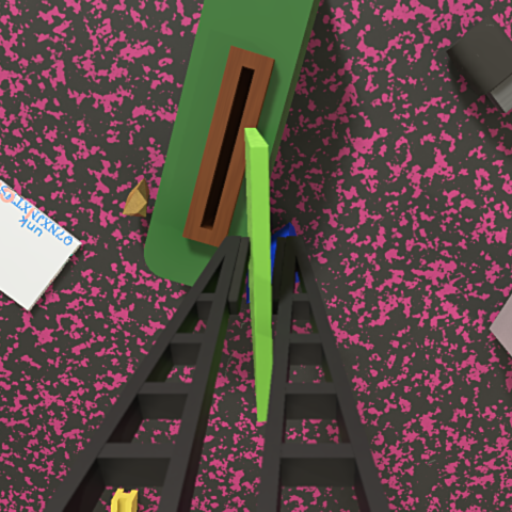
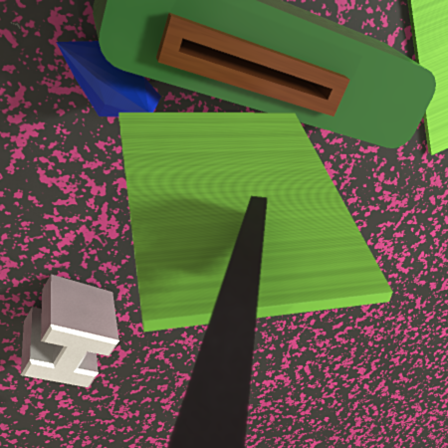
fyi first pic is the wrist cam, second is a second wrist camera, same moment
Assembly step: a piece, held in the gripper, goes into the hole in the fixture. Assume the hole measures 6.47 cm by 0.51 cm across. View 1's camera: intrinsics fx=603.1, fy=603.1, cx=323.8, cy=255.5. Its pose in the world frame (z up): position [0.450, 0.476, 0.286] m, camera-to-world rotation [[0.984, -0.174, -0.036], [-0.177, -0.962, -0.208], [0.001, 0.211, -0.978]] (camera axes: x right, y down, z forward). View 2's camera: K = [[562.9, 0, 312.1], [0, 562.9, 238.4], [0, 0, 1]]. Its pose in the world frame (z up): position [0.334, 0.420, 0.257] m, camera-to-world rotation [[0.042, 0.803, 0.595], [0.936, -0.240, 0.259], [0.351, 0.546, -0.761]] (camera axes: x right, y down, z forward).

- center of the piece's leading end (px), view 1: [252, 215]
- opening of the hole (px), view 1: [226, 150]
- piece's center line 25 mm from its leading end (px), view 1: [254, 228]
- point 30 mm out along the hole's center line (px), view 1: [213, 153]
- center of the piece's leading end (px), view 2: [210, 117]
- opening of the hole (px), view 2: [260, 71]
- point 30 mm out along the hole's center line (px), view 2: [285, 98]
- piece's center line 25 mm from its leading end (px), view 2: [223, 155]
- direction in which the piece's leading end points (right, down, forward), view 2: [-0.30, -0.66, 0.69]
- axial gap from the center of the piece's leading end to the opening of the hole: 17 mm
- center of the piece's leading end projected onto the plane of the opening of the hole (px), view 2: [201, 100]
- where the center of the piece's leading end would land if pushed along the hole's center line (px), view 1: [257, 209]

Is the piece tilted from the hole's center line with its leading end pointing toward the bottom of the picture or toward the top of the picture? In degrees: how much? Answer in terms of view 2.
up, 8 deg

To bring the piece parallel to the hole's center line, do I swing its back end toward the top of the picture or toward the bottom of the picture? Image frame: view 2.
up

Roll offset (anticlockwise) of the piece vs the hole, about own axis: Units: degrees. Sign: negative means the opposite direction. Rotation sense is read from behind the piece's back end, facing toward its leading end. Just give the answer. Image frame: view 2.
17

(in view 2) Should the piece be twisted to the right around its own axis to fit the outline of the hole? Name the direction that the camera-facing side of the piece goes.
yes

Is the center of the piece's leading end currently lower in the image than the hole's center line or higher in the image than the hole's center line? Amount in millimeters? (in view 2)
lower, 8 mm

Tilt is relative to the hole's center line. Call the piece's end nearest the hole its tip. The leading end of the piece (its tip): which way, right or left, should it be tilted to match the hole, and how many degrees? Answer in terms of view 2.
Left, 3°

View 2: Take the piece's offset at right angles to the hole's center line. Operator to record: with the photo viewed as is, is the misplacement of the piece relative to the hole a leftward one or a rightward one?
Leftward

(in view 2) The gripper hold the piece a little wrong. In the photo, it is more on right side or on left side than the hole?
Left side

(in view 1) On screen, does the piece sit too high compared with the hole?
No

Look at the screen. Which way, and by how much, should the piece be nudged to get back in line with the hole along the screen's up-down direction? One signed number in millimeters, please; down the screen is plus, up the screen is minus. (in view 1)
-23 mm
